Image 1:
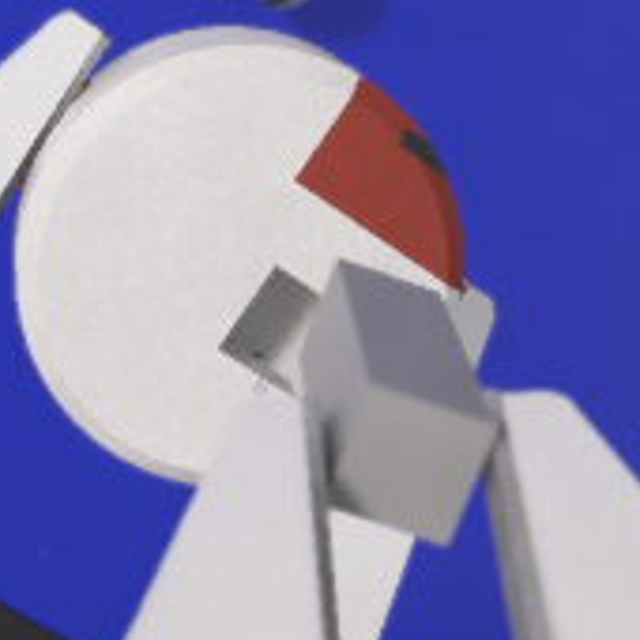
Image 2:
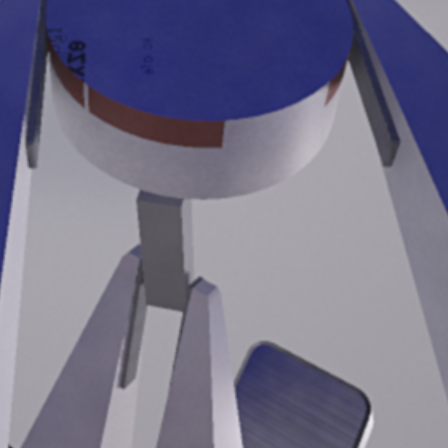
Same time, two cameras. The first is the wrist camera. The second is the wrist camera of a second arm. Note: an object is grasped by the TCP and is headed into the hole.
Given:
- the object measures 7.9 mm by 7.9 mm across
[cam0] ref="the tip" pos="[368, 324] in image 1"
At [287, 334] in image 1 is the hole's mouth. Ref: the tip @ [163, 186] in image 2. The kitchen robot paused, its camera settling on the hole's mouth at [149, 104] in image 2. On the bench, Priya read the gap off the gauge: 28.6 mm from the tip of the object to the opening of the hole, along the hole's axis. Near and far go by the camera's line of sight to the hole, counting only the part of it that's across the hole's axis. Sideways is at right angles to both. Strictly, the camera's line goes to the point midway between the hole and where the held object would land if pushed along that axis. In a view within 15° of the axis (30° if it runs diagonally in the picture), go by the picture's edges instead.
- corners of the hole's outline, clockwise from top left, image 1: [275, 265], [357, 319], [299, 401], [217, 348]
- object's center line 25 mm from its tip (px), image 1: [401, 438]
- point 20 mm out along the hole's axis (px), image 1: [323, 400]
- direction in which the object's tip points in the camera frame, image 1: [0.01, -0.38, 0.93]
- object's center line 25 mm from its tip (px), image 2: [169, 276]
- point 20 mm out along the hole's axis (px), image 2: [146, 192]
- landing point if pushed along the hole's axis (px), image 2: [170, 66]
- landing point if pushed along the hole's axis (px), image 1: [308, 240]

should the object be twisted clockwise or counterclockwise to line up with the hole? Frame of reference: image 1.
clockwise

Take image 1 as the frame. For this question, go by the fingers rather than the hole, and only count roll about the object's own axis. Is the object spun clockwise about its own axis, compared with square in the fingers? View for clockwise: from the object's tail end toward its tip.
yes

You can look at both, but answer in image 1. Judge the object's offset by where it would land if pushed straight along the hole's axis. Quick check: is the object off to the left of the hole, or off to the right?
It's off to the right.

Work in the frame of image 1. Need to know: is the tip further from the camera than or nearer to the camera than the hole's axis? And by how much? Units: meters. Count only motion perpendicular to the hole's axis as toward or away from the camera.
nearer, 0.006 m

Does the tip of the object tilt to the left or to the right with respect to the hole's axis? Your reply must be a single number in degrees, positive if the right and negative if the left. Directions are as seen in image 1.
6

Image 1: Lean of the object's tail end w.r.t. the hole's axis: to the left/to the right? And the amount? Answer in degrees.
left, 6°

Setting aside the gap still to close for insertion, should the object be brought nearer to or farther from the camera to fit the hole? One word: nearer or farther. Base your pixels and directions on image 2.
nearer

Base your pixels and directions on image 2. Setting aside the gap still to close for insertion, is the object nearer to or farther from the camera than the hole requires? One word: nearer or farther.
farther

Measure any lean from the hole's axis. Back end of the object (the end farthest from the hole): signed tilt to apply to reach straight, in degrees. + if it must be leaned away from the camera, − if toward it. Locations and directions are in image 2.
4°

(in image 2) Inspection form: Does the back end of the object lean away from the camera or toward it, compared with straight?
The back end leans 4° toward the camera.
